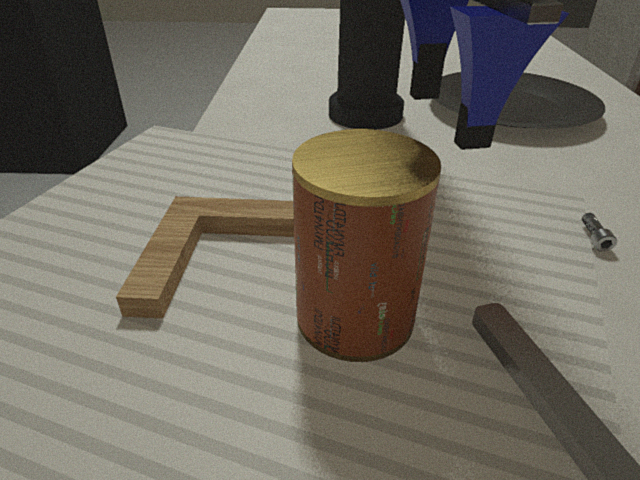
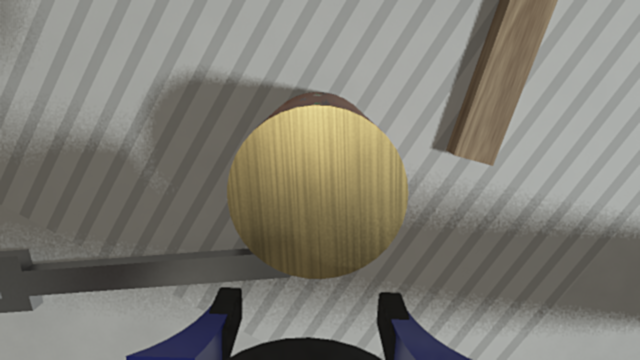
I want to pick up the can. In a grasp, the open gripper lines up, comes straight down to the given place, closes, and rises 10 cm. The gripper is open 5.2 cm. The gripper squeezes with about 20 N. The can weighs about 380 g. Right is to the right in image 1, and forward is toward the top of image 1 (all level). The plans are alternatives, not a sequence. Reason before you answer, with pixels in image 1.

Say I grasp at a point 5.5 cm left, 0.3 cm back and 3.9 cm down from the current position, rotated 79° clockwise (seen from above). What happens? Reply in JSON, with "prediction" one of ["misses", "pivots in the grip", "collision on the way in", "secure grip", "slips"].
Open fingertips: [283, 199] and [375, 182]
Their height above the table: 9.1 cm
Way in: a finger hits the can at [386, 142].
Answer: {"prediction": "collision on the way in"}

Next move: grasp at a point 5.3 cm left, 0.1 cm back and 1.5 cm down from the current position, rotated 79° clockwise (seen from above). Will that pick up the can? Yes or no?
Open fingertips: [285, 155] and [381, 140]
Their height above the table: 11.4 cm
Way in: clear.
Between the pads: nothing. They close 0.4 cm short of it.
Answer: No
